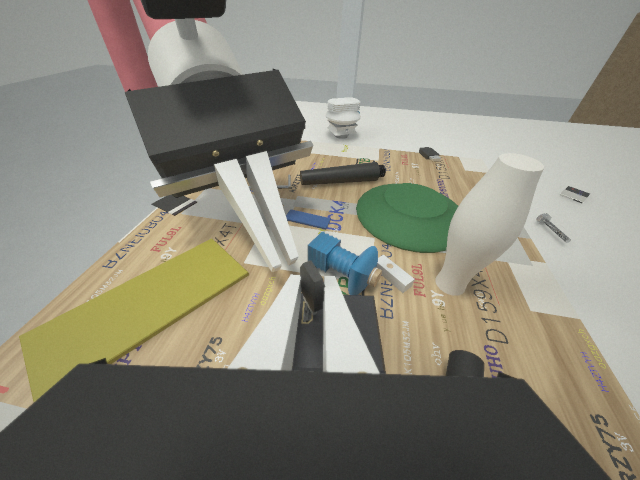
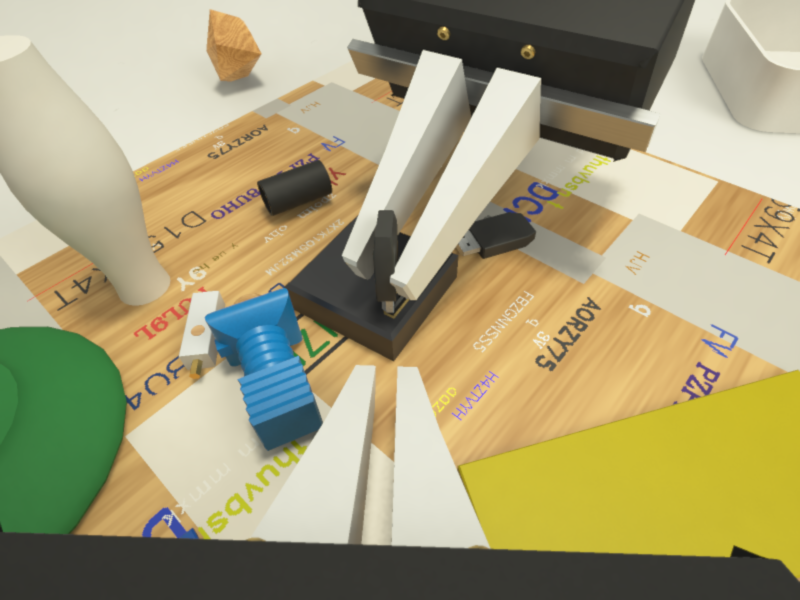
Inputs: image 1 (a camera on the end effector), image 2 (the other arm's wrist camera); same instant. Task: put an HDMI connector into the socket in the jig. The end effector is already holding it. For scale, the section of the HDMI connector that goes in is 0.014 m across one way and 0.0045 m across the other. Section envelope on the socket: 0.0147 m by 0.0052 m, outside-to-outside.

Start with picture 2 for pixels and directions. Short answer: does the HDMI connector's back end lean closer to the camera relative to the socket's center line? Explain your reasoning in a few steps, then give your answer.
If it were straight, the HDMI connector would be seen about 40° from end-on
It's seen about 44° from end-on
Its back end leans 44 - 40 = 4° farther from the camera, so its lower end points closer to the camera
Answer: No
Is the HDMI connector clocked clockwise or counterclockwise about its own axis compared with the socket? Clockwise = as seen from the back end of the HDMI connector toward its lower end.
Counterclockwise
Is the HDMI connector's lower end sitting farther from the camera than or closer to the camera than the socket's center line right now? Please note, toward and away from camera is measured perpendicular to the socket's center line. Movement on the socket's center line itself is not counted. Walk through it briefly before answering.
Picture 2: lower end at [388, 299], socket at [397, 301]
Picture 1: lower end at [311, 305], socket at [307, 312]
Let g be the gap along the axis, d the offset away from picture 2's camera, and s the offset to the right in picture 2
s ≈ -3.6 mm
In picture 2 it looks 0.8 mm out along the axis: 0.64 g + 0.76 d + 0.01 s = 0.8
In picture 1 it looks 4.2 mm out along the axis: 0.53 g - 0.71 d - 0.45 s = 4.2
Solving: g = 3.0 mm, d = -1.4 mm
Answer: Closer
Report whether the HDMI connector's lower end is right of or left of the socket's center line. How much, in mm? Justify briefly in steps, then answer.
Lower end at [388, 299], socket at [397, 301]
Gap along the axis ≈ 3.0 mm
Pushed straight in, it lands at [389, 304]
Its miss has a component of 8.8 px left
Scale that way ≈ 2.46 px/mm
Offset = 8.8 / 2.46 = 3.6 mm
Answer: Left, 3.6 mm
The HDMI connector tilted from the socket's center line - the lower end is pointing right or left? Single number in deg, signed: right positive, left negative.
-1
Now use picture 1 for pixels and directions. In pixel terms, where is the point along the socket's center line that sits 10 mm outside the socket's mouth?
[307, 303]
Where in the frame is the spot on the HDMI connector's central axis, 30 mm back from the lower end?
[312, 279]
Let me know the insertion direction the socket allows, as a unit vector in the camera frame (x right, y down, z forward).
[-0.03, 0.74, 0.67]
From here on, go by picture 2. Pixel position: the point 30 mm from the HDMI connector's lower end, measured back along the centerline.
[385, 242]
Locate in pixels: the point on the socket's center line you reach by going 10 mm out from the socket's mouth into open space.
[396, 284]
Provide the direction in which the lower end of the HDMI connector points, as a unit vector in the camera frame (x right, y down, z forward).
[0.02, 0.69, 0.73]
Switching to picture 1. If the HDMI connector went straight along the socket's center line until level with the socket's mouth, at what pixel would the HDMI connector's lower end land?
[311, 308]
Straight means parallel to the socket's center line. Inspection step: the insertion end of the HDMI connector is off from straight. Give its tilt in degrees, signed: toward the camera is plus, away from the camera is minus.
-3°
